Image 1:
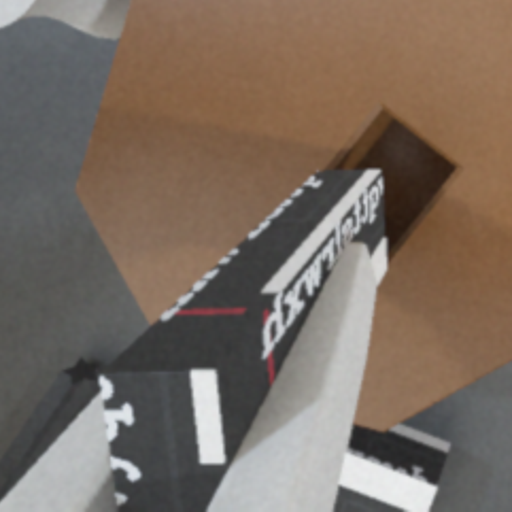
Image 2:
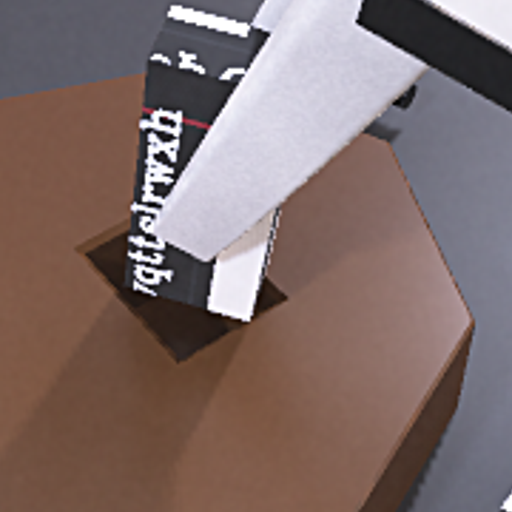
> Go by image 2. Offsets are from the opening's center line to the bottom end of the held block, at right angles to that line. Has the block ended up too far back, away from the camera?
No
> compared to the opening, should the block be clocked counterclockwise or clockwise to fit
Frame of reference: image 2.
clockwise
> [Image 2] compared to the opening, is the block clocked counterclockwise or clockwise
counterclockwise
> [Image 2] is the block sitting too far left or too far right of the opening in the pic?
too far right
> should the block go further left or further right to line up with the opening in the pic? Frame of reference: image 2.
further left
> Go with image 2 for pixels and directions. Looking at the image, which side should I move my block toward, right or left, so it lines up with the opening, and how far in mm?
Left, 2.9 mm
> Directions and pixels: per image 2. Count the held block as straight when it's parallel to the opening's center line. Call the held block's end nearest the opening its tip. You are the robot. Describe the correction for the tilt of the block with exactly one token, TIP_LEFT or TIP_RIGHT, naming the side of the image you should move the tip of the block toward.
TIP_RIGHT
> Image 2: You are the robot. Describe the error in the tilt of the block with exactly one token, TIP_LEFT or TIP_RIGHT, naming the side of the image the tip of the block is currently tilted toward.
TIP_LEFT
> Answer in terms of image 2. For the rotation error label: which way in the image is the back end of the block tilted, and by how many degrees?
Right, 8°
